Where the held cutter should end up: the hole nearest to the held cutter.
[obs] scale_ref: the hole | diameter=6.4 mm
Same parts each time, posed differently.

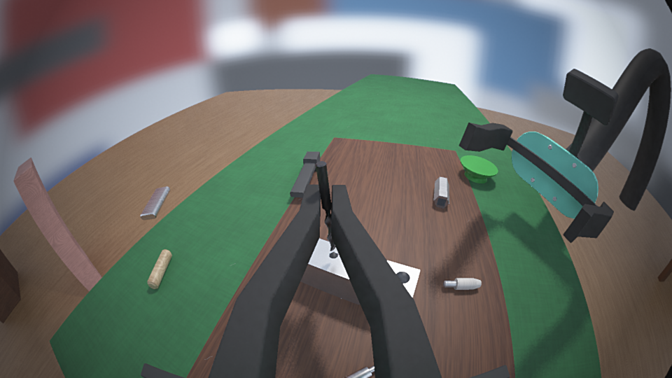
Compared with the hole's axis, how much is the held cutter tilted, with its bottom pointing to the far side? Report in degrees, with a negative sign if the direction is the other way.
0
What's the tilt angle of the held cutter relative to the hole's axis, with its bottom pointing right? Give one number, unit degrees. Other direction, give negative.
+4
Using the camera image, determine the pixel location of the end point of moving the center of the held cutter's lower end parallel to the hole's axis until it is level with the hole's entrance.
(333, 259)
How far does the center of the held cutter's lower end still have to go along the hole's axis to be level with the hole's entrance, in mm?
11.6 mm

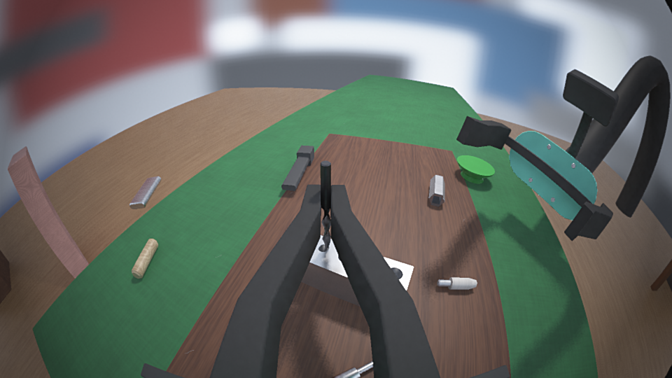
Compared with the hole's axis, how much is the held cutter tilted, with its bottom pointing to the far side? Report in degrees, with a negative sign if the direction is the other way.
0
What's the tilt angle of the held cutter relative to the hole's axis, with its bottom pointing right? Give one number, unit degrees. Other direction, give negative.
+1
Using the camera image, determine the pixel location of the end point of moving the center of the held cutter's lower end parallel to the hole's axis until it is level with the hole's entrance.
(326, 250)
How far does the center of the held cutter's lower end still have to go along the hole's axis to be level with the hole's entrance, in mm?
1.6 mm

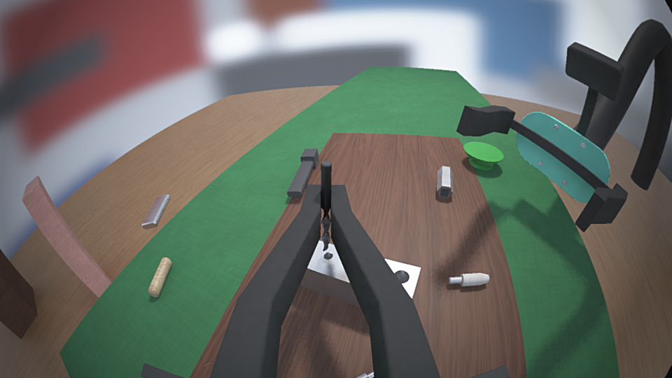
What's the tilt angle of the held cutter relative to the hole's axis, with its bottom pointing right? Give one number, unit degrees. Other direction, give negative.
-7
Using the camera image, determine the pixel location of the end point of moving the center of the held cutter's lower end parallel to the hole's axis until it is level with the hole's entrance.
(326, 253)
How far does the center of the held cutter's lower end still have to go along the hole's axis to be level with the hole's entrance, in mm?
5.5 mm

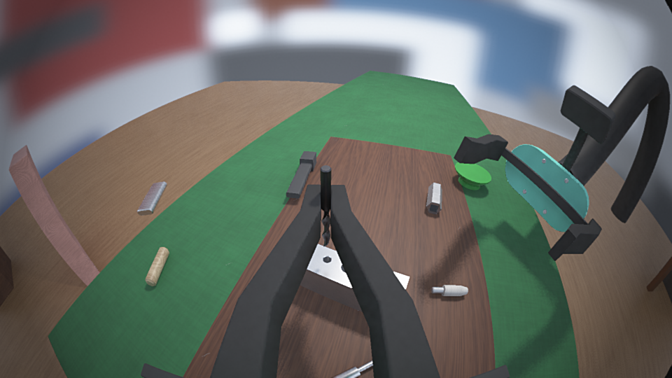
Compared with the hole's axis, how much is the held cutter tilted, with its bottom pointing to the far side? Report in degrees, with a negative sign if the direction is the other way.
+6
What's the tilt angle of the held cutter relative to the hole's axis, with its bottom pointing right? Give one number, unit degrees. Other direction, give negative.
0
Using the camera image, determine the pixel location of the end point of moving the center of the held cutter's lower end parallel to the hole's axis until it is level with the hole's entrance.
(326, 260)
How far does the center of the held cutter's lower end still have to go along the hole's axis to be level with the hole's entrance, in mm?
19.2 mm

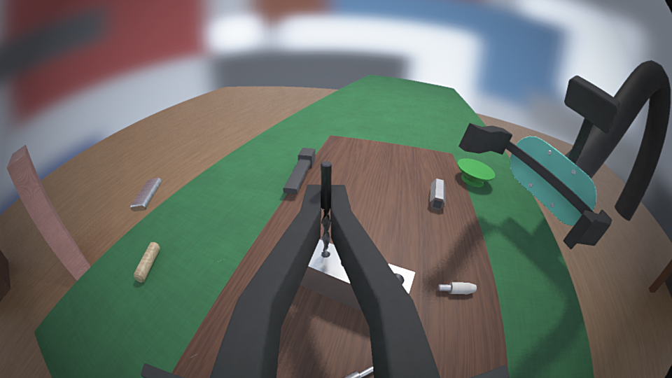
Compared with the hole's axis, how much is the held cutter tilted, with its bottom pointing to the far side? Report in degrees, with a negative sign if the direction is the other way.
0
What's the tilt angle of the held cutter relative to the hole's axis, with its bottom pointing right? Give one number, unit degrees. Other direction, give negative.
0
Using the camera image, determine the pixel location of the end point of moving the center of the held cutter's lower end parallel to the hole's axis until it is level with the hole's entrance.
(325, 253)
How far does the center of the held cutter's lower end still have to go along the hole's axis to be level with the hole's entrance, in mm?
5.7 mm

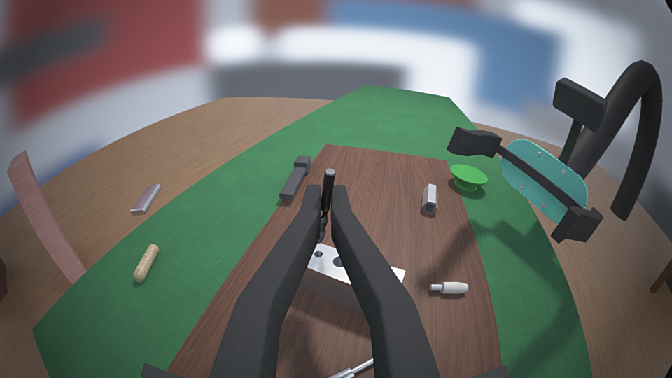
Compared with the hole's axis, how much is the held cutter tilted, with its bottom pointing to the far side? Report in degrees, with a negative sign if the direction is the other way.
+14
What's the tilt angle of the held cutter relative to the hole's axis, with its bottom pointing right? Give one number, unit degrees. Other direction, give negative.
-4
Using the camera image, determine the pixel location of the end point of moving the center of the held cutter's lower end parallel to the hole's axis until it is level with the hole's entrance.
(320, 250)
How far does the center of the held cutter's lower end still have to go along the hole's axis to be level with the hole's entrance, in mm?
10.3 mm

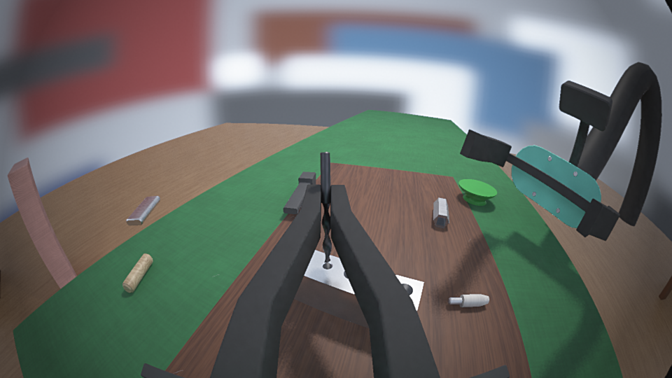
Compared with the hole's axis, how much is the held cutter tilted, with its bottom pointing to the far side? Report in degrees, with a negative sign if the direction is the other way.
-19
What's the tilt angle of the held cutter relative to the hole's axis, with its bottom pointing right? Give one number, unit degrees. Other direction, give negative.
+2
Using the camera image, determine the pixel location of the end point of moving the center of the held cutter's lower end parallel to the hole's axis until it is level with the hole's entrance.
(327, 271)
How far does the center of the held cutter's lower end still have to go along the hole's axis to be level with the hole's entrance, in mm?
9.3 mm
